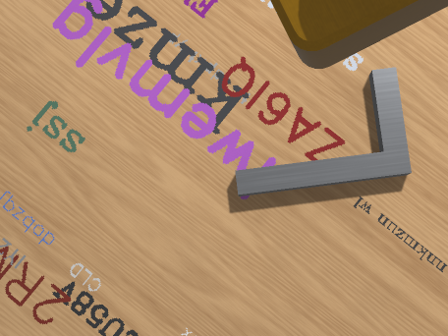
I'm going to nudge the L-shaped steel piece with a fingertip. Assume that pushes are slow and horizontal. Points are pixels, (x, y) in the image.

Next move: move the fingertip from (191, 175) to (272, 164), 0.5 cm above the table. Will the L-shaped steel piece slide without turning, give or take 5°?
Yes.
